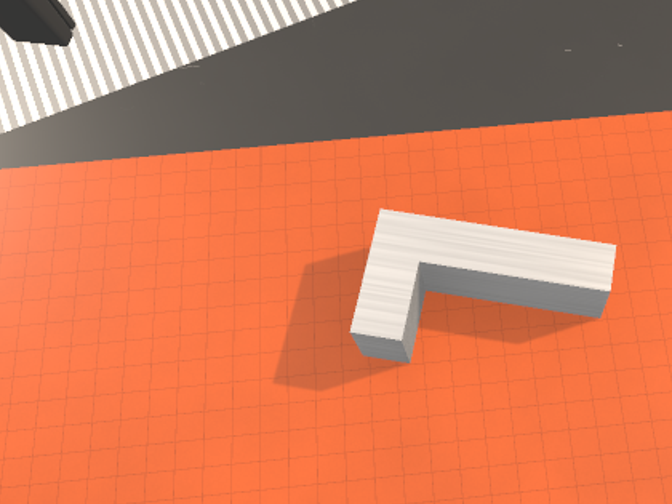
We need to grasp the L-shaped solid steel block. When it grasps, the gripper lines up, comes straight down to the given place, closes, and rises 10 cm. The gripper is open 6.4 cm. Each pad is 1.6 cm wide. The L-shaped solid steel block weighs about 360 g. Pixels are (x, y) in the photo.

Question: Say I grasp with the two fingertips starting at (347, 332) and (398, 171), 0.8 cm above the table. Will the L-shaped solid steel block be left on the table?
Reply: Yes
